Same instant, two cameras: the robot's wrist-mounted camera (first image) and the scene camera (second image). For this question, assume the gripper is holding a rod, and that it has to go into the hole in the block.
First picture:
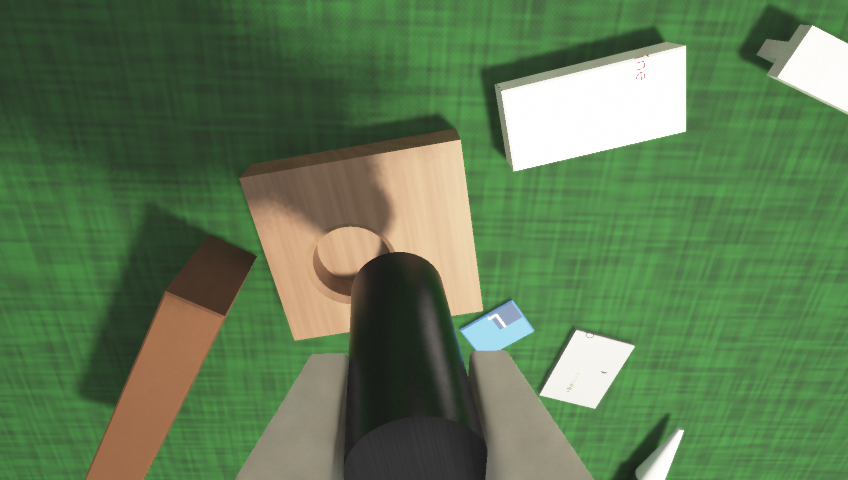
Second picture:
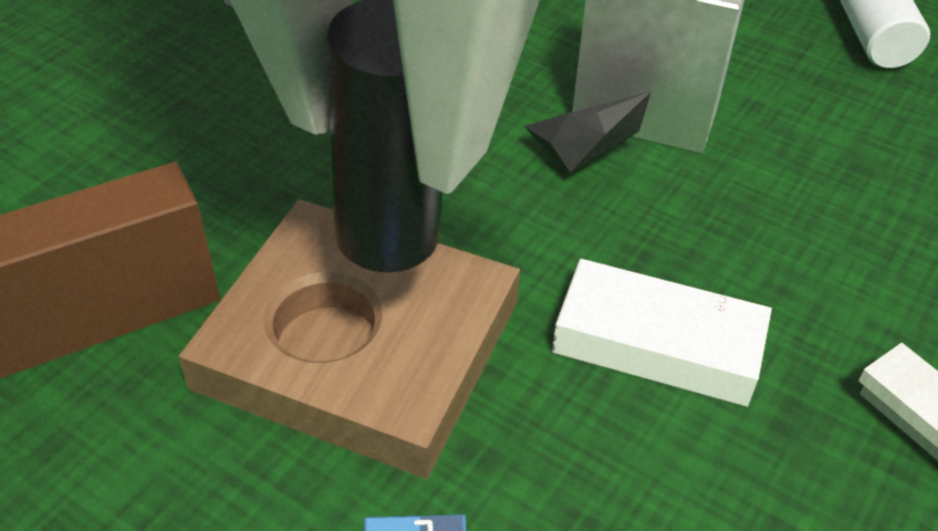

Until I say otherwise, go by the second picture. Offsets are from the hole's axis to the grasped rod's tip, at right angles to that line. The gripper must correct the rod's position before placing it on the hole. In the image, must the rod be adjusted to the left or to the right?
To the left
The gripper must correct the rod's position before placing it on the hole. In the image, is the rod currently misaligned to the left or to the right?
To the right
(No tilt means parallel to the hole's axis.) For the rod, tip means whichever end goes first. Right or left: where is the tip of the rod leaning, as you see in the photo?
left
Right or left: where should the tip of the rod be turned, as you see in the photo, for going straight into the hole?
right
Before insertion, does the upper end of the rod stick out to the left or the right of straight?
right
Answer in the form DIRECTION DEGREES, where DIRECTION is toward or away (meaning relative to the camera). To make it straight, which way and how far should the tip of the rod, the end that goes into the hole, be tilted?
toward 2
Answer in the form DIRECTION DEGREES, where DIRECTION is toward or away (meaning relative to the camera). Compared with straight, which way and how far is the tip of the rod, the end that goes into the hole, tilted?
away 2
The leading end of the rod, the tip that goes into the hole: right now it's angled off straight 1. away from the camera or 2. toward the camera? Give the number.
1
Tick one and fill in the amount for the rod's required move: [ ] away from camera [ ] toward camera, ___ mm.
Away from camera, 3 mm
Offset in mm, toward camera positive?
3 mm
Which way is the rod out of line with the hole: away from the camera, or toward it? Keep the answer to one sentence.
It is out of line toward the camera.
